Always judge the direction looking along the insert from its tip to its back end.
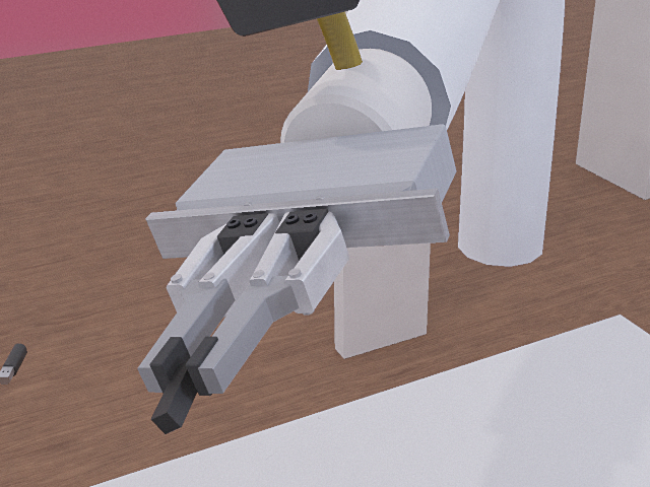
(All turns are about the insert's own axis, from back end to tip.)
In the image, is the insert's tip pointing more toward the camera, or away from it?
toward

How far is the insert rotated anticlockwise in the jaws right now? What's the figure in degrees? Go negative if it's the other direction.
+20
